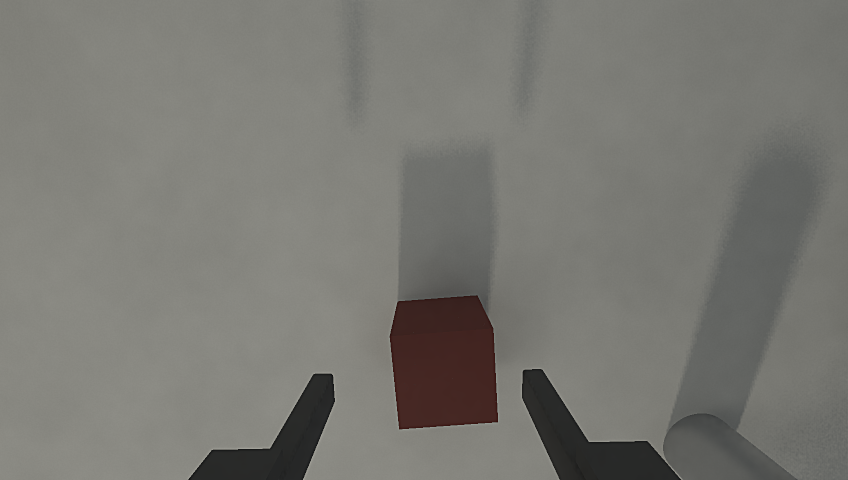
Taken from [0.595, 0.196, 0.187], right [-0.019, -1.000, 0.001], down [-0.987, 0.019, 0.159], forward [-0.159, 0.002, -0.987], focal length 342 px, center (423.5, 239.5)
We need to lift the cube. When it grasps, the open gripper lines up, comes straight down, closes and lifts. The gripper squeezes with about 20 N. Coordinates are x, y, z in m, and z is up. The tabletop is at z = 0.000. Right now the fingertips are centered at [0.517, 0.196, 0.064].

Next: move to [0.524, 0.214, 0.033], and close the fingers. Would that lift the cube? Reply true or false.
false

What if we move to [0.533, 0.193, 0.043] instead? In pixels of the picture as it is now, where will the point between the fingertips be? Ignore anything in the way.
[432, 326]

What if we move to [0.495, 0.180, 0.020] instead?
[458, 375]
